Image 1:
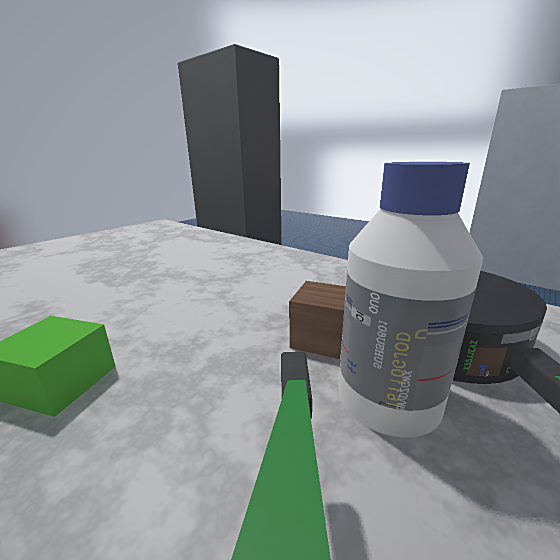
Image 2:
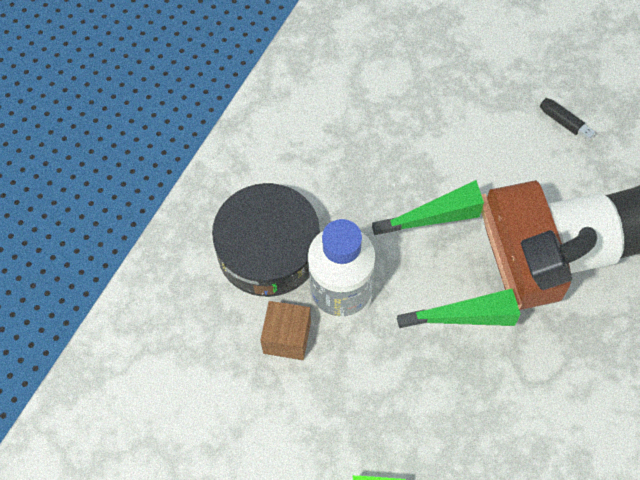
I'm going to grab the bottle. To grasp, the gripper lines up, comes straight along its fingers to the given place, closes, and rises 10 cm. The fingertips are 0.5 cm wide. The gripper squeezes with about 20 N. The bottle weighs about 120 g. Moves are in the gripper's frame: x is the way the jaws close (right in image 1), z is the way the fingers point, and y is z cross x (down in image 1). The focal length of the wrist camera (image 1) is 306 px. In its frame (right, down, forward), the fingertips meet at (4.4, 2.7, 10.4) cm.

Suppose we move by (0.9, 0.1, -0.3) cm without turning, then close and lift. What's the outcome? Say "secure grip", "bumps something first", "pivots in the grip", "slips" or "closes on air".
closes on air

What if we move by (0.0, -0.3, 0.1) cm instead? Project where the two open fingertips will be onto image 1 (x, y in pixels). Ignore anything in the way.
(306, 351) and (511, 347)

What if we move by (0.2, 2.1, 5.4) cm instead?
(301, 328) and (433, 326)

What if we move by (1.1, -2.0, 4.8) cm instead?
(322, 259) and (473, 257)

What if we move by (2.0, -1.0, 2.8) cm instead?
(348, 298) and (518, 295)

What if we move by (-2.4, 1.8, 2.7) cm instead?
(245, 356) and (403, 354)

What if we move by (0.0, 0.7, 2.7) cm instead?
(300, 335) and (462, 333)
